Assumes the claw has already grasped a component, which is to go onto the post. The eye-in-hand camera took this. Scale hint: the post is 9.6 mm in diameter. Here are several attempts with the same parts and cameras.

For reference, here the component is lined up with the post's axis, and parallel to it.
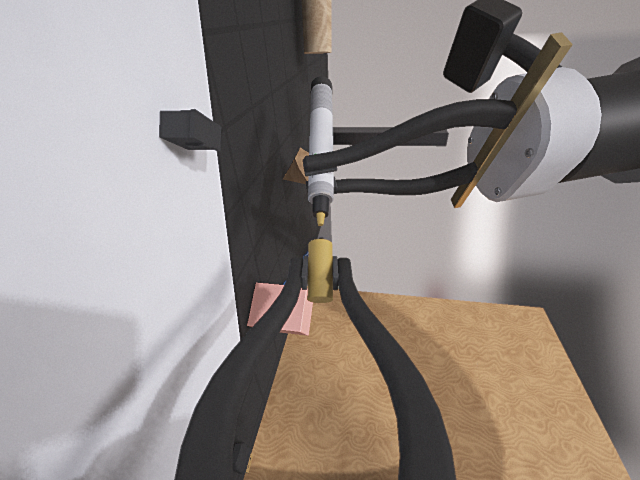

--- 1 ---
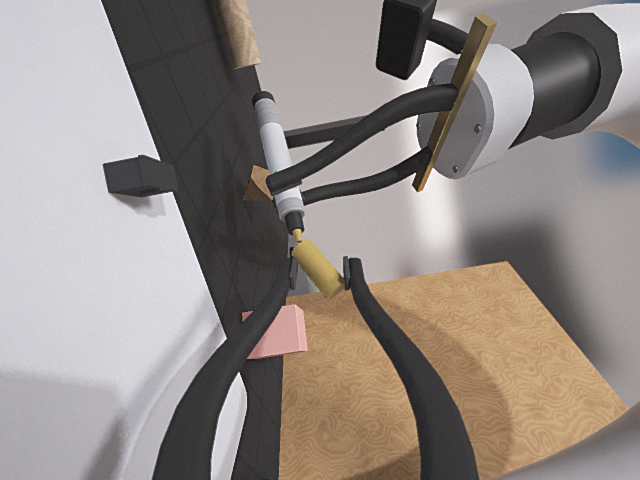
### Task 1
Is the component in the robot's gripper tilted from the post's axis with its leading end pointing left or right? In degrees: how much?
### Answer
left, 24 degrees
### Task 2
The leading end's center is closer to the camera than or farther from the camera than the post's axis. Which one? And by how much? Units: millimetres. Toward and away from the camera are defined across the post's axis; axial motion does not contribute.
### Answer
0 mm
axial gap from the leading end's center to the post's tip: 3 mm

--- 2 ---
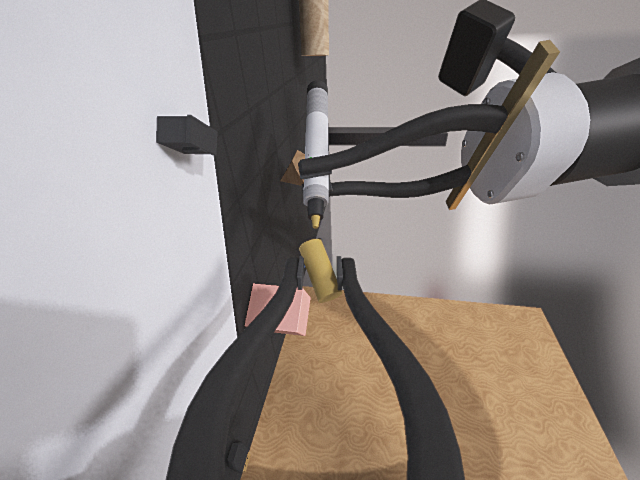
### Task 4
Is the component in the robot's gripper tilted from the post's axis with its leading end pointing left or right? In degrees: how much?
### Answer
left, 20 degrees
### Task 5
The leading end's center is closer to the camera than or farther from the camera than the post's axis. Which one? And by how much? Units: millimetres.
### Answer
closer, 3 mm
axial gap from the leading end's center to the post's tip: 12 mm

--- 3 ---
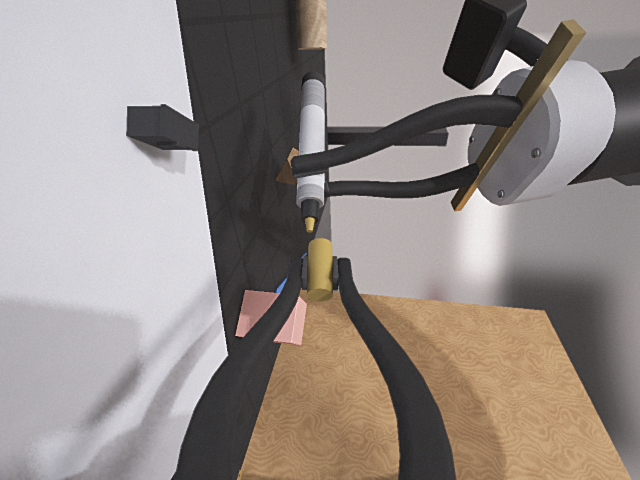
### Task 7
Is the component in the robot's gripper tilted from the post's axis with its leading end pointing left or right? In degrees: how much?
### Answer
0 degrees
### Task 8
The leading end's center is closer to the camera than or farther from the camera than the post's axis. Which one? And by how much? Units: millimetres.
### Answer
farther, 12 mm
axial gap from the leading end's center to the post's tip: 2 mm

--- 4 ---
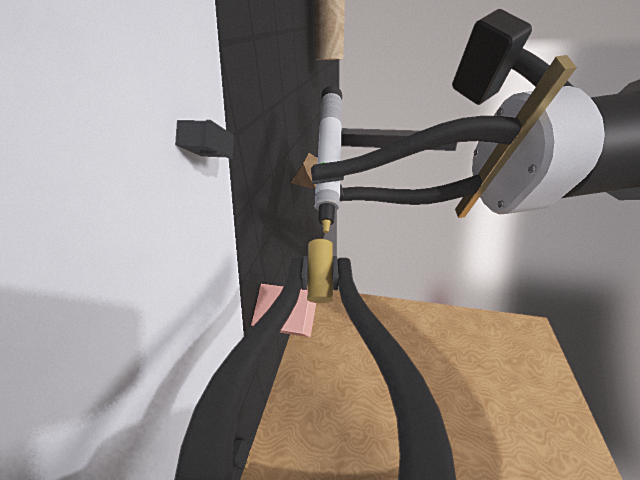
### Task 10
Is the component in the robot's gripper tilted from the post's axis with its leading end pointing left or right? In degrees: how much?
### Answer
left, 2 degrees
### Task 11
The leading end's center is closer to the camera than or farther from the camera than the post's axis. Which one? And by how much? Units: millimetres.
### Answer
closer, 6 mm
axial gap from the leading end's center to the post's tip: 11 mm
